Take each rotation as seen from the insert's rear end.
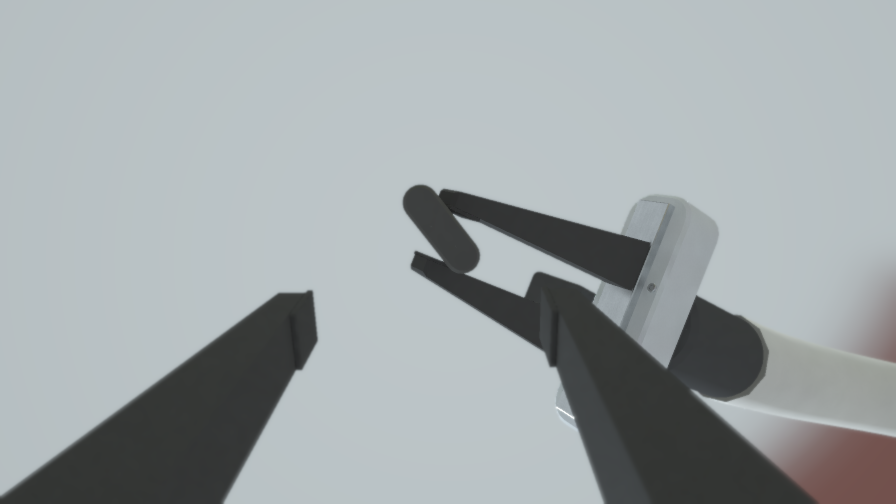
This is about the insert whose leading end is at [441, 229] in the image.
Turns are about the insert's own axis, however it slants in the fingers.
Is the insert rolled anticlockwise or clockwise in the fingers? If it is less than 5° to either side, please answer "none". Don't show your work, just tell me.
anticlockwise
